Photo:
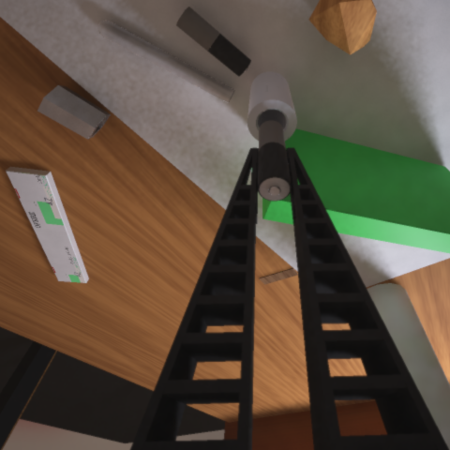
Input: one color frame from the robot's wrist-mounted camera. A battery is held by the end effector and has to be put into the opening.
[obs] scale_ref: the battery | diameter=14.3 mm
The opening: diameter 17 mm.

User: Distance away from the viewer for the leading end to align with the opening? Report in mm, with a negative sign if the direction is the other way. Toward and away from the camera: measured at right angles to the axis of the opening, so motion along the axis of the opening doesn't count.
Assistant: -3
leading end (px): [271, 130]
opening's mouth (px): [272, 123]
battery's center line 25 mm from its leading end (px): [272, 155]
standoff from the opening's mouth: 4 mm
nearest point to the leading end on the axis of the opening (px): [272, 126]
